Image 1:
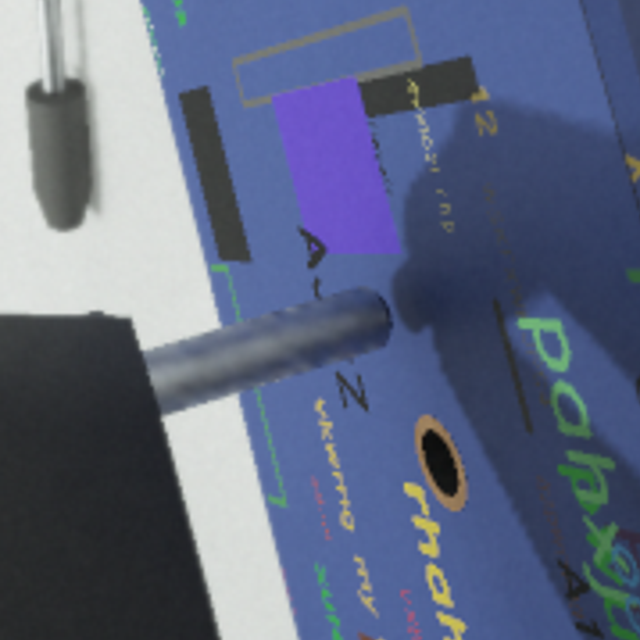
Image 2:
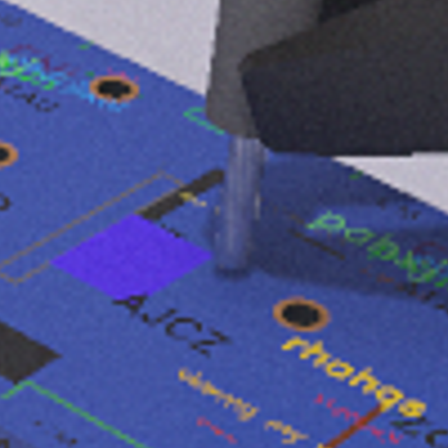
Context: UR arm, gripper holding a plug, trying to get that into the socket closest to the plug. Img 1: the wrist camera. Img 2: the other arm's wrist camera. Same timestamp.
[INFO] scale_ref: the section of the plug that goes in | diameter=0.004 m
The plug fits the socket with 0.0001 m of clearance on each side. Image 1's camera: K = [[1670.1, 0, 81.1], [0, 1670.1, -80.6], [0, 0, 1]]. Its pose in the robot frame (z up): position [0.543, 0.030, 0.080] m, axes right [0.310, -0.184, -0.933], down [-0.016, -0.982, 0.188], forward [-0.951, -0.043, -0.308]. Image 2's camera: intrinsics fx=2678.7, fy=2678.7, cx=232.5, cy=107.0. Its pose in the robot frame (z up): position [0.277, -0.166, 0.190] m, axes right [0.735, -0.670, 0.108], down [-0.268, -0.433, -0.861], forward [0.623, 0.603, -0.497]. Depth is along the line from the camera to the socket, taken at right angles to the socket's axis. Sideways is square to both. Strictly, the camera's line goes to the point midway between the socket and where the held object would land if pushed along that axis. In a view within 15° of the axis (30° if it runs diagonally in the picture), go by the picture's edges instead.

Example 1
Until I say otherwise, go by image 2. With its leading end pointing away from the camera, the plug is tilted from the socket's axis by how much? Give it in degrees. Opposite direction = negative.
-1

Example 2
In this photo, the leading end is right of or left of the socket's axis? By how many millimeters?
Left, 8 mm

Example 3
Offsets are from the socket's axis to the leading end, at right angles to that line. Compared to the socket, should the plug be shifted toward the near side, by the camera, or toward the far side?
Toward the near side, 6 mm.

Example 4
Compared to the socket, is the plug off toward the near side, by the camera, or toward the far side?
Toward the far side, 6 mm.

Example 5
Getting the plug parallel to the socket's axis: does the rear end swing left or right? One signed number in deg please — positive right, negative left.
-1

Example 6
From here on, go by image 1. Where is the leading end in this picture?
(380, 314)

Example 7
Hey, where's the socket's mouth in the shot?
(440, 462)

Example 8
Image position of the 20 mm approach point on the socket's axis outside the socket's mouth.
(147, 560)

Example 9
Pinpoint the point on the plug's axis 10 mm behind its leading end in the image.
(238, 357)

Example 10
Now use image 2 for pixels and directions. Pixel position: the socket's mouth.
(301, 315)

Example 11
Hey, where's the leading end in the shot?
(231, 262)

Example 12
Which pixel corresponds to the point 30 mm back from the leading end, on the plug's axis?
(268, 11)

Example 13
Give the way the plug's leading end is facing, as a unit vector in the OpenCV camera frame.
[-0.13, 0.87, 0.48]

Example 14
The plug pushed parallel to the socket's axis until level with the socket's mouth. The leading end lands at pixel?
(229, 275)

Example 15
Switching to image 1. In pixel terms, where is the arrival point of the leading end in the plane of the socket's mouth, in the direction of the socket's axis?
(403, 307)
